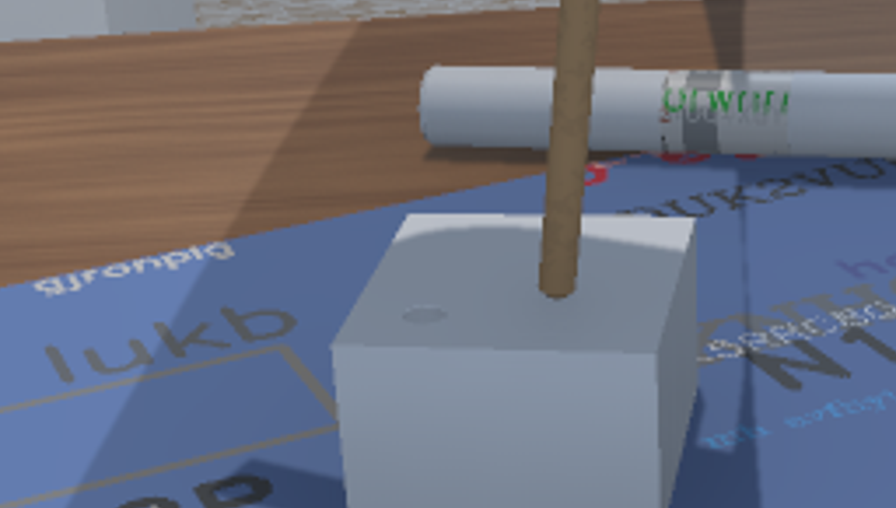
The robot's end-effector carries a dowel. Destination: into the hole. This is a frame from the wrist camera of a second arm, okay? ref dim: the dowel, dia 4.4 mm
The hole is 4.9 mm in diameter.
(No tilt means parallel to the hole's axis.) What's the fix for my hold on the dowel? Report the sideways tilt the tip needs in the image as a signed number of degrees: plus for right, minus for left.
6°
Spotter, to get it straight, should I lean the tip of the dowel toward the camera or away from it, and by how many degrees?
Toward the camera, 4°
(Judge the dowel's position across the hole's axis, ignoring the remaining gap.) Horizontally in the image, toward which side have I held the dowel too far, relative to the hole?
The right.
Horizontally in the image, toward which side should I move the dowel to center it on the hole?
The left.
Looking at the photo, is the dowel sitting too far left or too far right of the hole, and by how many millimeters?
Too far right, 15.5 mm
